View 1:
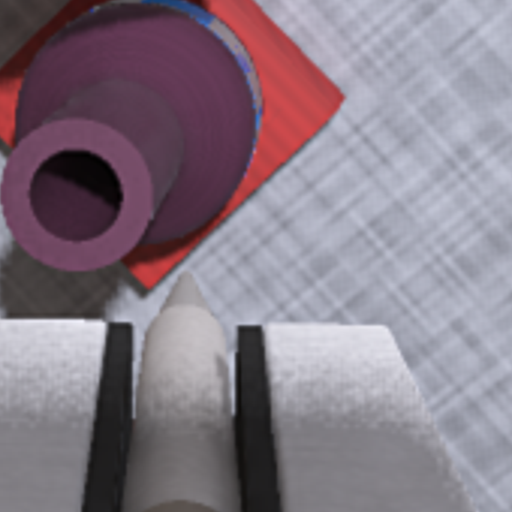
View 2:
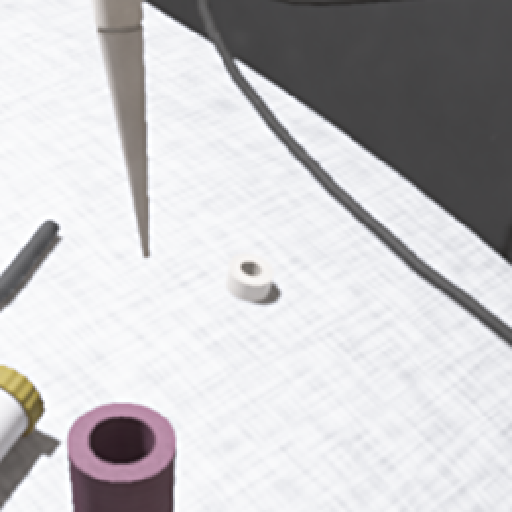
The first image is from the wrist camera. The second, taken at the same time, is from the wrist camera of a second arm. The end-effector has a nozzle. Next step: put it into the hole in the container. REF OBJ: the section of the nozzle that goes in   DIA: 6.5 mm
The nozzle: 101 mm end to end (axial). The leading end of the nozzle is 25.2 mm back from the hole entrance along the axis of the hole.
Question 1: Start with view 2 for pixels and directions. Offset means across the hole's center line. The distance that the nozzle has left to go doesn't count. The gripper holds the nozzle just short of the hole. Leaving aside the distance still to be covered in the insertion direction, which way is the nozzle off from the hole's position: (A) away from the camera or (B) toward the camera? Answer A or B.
A
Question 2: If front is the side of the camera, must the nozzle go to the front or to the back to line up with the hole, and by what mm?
To the front, 15.0 mm.
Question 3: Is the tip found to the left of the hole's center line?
No
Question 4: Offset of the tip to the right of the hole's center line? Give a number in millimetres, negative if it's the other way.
4.7
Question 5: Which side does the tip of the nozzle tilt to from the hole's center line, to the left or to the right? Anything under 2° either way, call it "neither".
Right
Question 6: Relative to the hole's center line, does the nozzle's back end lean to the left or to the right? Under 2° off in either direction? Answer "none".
Left
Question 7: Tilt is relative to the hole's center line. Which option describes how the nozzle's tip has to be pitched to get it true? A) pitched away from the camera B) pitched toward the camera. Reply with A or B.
A
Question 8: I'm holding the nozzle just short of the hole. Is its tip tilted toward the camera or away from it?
Toward the camera.
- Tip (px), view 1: (186, 276)
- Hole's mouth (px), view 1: (75, 195)
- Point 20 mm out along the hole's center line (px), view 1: (48, 228)
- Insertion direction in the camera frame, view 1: [0.08, -0.11, 0.99]
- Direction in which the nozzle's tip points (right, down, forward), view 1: [-0.01, -0.04, 1.00]
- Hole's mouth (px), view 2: (121, 439)
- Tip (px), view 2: (146, 257)
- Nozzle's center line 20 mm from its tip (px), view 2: (133, 139)
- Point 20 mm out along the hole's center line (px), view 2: (117, 345)
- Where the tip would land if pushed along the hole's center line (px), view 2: (148, 377)
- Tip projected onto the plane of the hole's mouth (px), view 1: (206, 229)
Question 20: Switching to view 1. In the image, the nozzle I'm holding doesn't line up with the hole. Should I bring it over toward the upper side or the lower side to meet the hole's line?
upper
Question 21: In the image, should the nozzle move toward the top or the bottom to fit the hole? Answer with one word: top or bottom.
top
